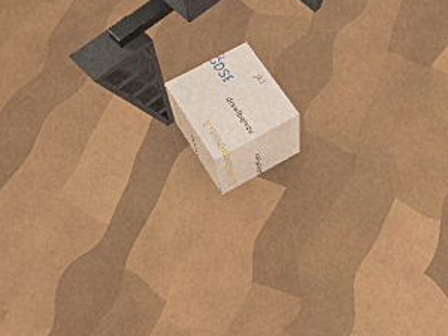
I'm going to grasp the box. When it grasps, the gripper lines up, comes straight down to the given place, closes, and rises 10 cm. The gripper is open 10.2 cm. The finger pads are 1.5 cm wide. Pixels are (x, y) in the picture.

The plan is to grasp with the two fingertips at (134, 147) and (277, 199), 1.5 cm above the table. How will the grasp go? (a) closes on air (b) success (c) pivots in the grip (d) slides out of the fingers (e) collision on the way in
d
